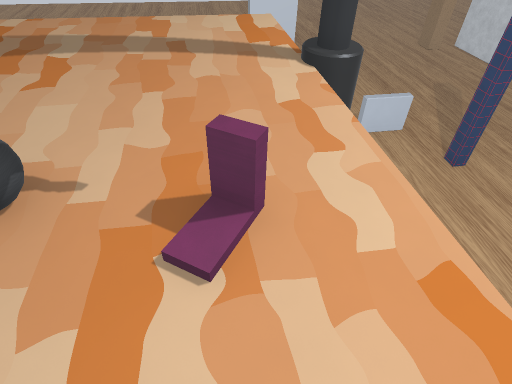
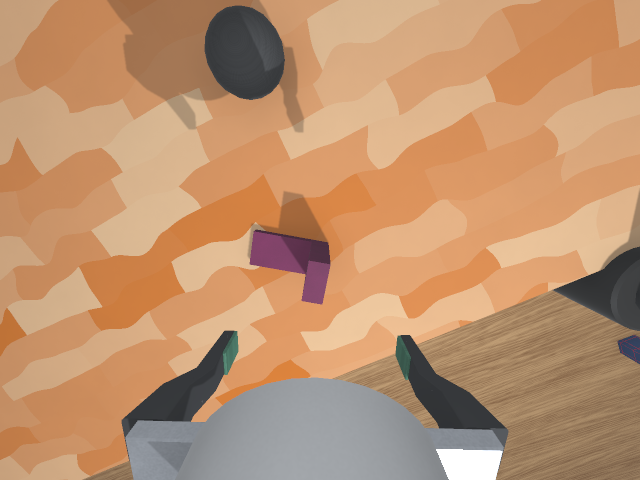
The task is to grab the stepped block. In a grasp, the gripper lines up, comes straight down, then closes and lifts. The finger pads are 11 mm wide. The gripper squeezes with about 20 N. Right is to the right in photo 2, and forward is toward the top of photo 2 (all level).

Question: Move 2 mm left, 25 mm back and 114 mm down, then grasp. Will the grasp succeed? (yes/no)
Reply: yes
